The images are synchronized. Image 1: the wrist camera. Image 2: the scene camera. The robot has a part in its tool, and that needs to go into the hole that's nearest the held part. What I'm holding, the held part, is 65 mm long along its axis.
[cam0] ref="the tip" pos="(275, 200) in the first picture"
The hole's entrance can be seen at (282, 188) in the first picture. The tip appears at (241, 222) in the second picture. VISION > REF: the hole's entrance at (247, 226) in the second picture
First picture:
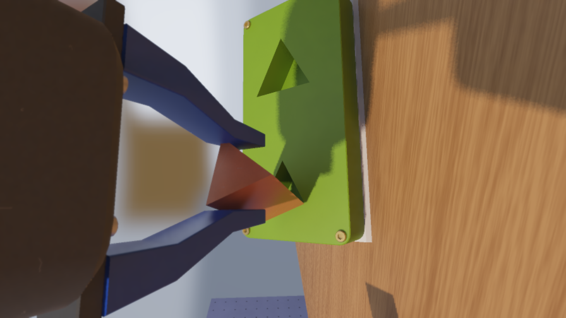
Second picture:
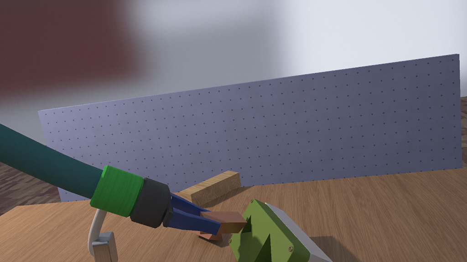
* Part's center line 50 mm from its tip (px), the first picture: (245, 180)
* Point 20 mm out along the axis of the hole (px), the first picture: (264, 187)
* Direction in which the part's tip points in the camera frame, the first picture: [0.28, 0.34, 0.90]
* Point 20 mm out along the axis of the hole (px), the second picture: (236, 221)
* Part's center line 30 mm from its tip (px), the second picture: (223, 222)
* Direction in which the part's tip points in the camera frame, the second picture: [0.89, 0.10, 0.45]
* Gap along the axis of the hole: 8.8 mm
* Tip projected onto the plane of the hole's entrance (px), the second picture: (246, 224)
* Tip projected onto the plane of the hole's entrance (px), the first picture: (283, 200)

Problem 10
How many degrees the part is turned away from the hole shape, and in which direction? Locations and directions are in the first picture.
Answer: 25° counterclockwise

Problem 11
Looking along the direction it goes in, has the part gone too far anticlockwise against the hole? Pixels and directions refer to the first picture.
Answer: Yes

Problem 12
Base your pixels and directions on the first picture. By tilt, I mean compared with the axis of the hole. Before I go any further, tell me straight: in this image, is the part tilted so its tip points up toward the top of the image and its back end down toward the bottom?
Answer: No

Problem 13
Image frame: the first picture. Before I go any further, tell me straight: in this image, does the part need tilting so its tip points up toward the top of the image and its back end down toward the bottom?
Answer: Yes

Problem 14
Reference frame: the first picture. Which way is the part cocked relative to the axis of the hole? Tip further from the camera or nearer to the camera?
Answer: Further

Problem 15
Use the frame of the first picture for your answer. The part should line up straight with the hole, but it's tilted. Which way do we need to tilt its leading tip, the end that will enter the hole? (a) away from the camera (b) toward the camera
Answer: b

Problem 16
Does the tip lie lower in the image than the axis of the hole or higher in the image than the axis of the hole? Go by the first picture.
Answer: Lower

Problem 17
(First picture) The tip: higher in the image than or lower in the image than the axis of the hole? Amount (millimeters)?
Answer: Lower, 8.7 mm

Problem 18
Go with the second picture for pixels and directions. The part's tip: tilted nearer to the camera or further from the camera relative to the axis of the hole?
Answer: Further

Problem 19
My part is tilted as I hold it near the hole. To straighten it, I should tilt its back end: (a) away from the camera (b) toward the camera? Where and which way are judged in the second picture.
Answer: a

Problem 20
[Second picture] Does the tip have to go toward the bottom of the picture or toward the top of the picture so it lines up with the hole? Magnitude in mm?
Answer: Down, 1.7 mm

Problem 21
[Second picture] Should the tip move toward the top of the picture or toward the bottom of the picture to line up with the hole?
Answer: Down
